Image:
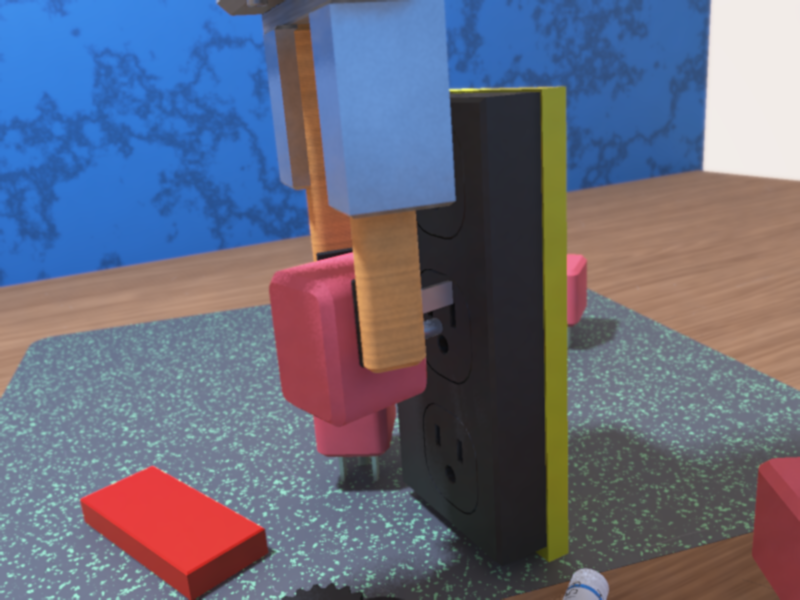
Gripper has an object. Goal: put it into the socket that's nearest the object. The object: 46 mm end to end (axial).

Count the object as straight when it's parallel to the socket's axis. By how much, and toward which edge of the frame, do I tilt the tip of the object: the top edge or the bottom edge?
4° toward the bottom edge
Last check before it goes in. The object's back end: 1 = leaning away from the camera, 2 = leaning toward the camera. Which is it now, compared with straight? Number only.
2
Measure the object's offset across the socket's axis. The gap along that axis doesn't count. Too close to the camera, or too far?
Too close.
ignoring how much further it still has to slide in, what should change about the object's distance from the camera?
make it farther
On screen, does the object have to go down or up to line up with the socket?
Down
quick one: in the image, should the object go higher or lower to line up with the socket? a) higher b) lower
b
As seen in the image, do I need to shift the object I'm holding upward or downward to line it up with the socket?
downward
